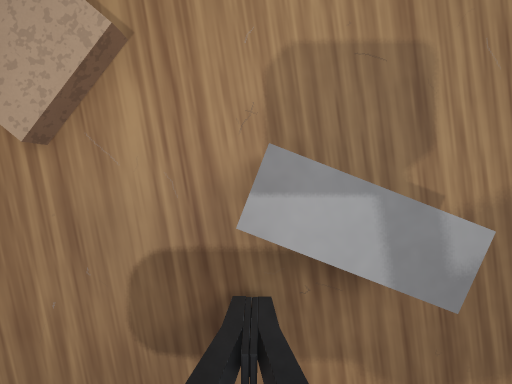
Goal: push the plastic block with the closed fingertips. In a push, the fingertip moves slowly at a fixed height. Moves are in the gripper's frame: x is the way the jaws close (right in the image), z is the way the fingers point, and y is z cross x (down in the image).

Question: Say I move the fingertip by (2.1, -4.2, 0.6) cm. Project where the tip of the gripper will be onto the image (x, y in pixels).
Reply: (308, 205)

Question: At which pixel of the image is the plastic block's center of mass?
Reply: (343, 218)

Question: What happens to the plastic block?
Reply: It slides, and turns clockwise by about 20° (seen from above).

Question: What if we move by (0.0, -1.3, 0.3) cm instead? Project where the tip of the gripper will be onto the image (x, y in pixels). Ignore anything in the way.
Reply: (252, 277)
